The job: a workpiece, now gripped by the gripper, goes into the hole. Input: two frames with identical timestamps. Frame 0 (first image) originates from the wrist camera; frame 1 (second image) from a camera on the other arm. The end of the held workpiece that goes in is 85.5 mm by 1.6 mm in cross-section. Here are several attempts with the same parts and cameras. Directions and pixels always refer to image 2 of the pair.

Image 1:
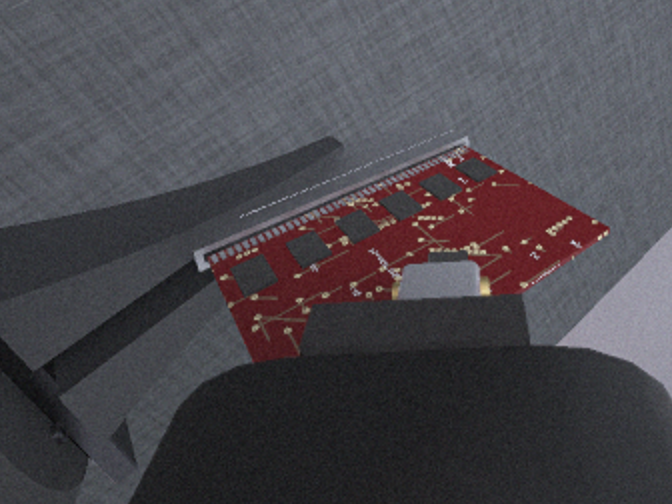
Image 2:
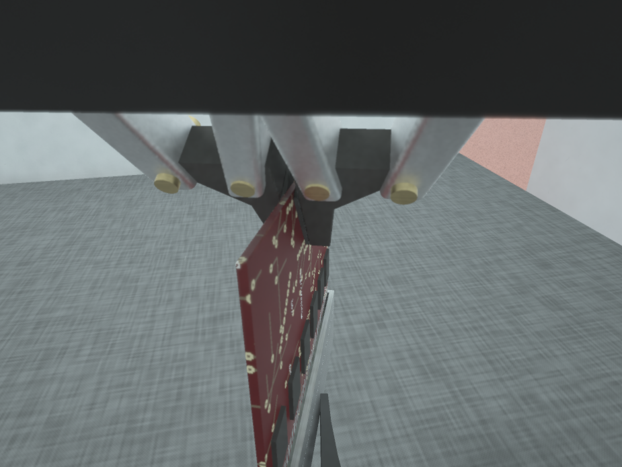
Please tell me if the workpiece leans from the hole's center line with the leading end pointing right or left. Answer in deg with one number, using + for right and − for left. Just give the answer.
0

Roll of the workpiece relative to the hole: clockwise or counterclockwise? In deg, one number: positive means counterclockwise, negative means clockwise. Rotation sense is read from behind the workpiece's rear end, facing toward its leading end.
0

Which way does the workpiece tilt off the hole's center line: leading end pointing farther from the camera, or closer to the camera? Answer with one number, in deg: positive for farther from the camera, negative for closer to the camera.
0

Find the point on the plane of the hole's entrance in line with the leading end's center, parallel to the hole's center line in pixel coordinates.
[306, 372]

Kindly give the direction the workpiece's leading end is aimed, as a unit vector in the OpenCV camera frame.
[0.01, 0.91, 0.41]

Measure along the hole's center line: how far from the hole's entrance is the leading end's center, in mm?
0.8 mm

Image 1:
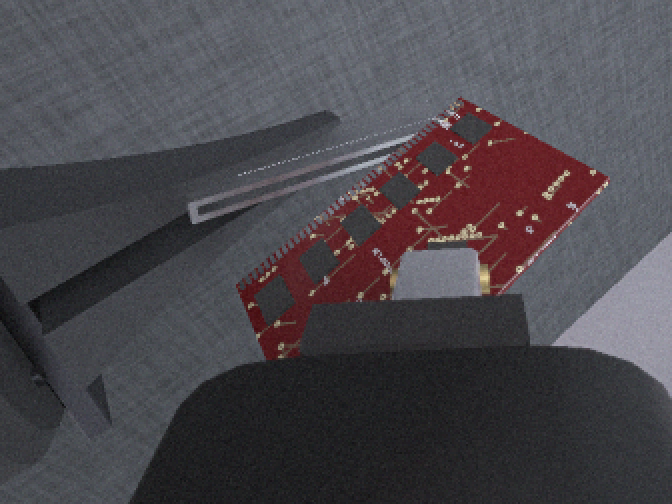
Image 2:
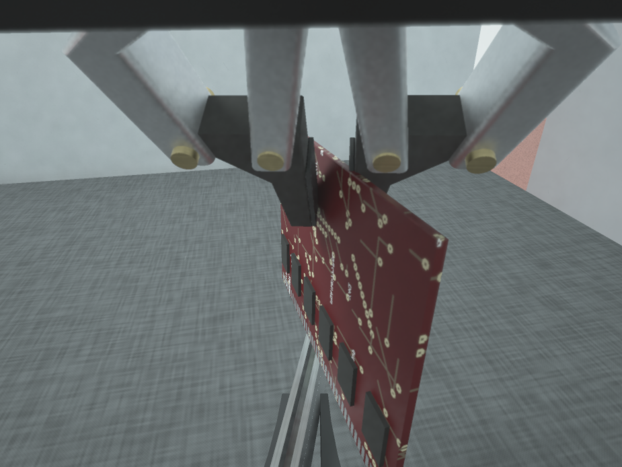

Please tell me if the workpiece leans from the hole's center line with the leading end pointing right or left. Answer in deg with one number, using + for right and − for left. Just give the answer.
-1

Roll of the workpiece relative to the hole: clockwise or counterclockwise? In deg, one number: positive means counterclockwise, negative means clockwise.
27

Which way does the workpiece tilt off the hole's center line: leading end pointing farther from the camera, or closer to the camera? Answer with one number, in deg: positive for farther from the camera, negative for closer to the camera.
2

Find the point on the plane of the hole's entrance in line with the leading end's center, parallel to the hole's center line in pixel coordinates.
[319, 374]

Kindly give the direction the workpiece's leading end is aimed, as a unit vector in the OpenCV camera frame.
[-0.02, 0.89, 0.45]

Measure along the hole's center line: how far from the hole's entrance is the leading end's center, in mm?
6.7 mm

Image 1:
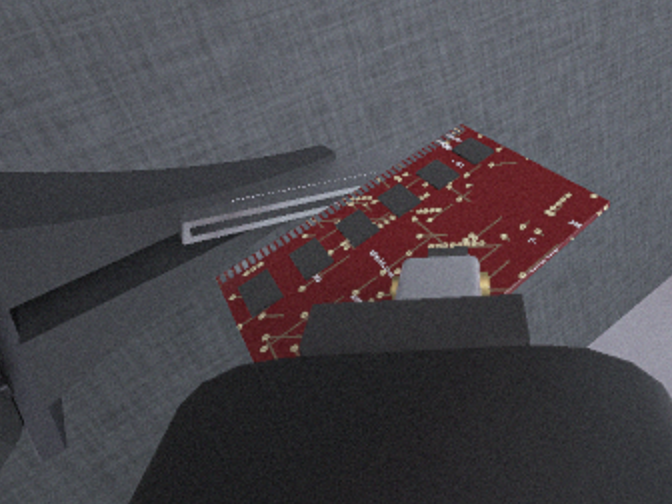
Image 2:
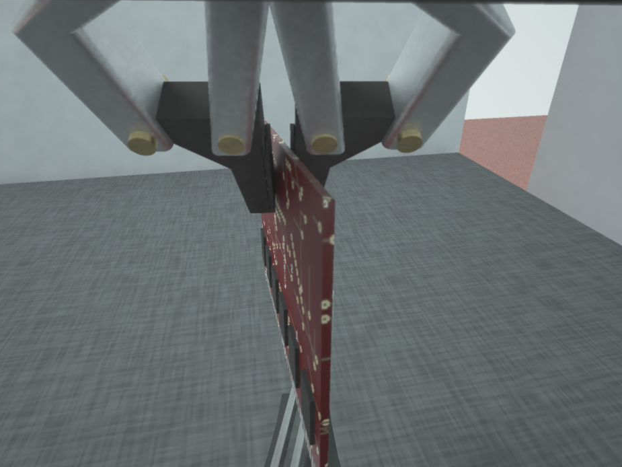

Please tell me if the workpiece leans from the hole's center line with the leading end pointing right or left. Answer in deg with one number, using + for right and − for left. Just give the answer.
-1

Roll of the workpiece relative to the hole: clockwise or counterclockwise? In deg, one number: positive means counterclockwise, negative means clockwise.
23

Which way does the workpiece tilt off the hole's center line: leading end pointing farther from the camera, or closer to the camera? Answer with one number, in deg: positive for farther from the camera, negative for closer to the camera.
0

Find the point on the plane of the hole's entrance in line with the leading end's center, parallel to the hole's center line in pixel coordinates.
[286, 369]

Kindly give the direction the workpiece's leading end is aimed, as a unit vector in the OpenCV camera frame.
[0.00, 0.91, 0.41]

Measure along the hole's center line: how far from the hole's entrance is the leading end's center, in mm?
8.9 mm

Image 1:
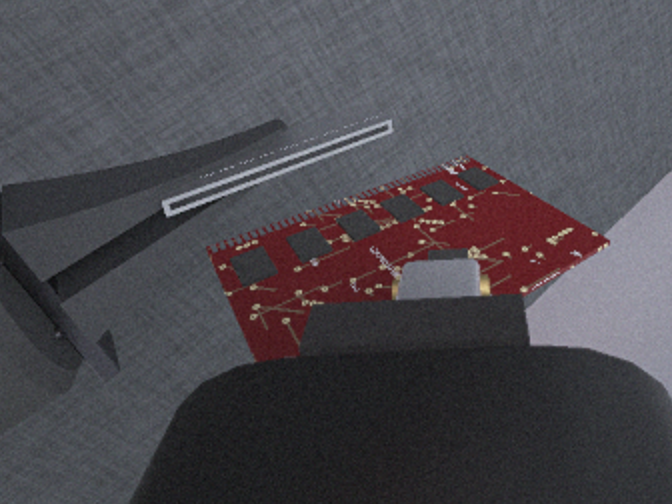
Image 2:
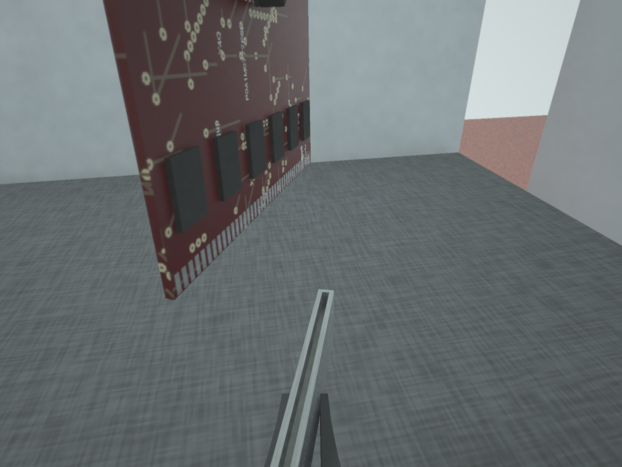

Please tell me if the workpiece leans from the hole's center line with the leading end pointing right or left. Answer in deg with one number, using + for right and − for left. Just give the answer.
0

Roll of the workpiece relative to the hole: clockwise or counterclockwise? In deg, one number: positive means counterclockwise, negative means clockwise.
-4

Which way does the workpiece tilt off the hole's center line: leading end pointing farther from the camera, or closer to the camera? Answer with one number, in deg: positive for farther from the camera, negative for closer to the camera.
0

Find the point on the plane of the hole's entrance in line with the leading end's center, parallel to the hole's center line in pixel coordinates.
[276, 362]

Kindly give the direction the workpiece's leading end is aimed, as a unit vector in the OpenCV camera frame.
[0.01, 0.91, 0.42]

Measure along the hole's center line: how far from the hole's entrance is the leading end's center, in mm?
52.4 mm

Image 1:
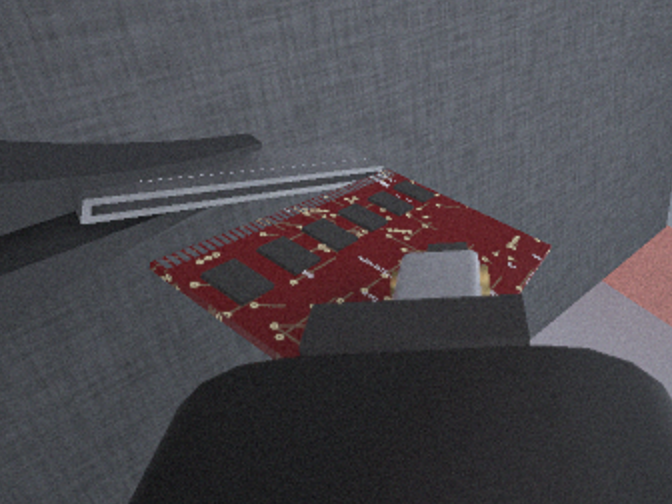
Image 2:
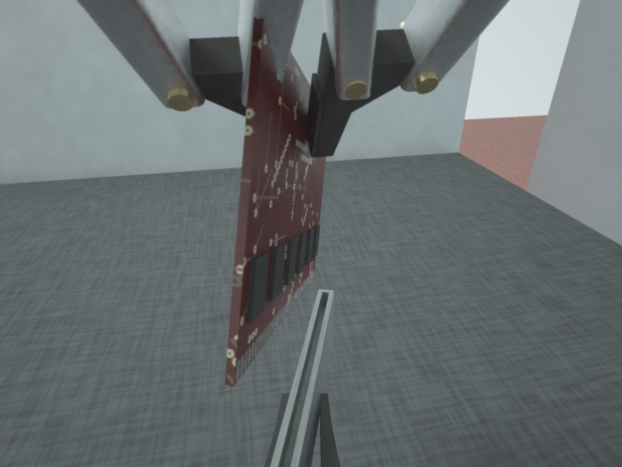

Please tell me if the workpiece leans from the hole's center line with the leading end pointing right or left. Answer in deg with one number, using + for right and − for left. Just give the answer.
-7

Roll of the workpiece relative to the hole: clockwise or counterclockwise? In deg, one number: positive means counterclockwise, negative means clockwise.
-1

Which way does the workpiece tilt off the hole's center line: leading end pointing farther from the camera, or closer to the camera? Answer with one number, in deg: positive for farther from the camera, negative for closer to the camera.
-18

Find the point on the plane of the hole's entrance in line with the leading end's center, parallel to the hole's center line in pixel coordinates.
[289, 370]

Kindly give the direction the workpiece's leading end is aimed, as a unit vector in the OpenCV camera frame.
[-0.10, 0.99, 0.10]

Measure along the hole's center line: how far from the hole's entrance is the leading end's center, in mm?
22.1 mm
